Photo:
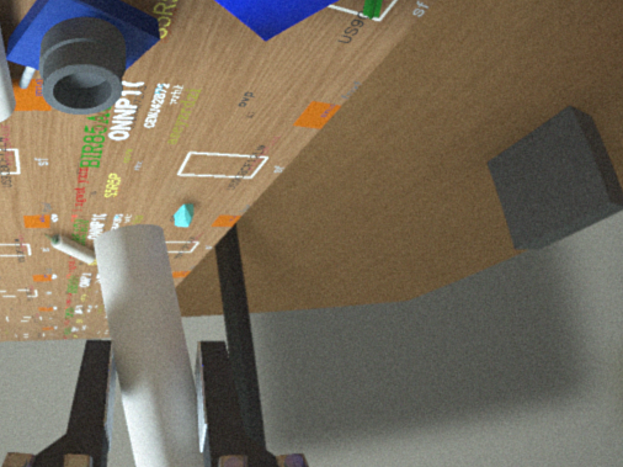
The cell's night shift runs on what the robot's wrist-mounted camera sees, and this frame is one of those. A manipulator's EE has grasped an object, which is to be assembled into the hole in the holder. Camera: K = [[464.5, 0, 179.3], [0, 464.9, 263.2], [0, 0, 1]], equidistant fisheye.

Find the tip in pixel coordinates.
(128, 236)
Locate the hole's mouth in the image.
(82, 91)
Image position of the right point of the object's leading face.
(162, 231)
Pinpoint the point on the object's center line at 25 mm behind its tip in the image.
(142, 311)
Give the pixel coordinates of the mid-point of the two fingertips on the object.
(155, 356)
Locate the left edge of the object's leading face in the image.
(93, 242)
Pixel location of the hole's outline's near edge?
(80, 72)
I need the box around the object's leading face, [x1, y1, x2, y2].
[93, 224, 163, 247]
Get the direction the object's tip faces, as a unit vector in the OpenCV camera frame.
[-0.20, -0.96, 0.21]
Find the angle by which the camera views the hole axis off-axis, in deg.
51
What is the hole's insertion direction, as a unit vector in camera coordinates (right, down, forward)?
[-0.10, -0.95, 0.29]
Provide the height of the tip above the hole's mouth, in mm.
71.9
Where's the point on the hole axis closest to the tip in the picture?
(85, 253)
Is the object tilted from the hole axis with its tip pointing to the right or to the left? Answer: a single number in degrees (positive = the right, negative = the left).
-6
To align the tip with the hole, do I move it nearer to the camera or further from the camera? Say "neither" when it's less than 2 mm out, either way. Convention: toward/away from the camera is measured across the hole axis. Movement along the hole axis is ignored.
further
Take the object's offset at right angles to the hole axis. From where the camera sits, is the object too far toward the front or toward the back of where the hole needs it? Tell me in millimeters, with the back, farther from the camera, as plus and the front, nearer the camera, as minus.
-13.9 mm
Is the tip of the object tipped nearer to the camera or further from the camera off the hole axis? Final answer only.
nearer
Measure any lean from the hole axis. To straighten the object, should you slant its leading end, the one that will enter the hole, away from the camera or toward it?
away
